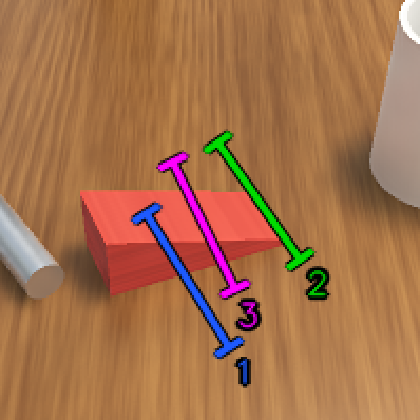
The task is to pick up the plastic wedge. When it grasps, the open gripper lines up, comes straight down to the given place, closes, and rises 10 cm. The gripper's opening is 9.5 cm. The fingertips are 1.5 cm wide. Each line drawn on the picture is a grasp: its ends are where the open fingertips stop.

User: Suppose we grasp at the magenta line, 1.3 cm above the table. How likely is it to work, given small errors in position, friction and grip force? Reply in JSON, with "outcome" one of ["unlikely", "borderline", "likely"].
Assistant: {"outcome": "likely"}
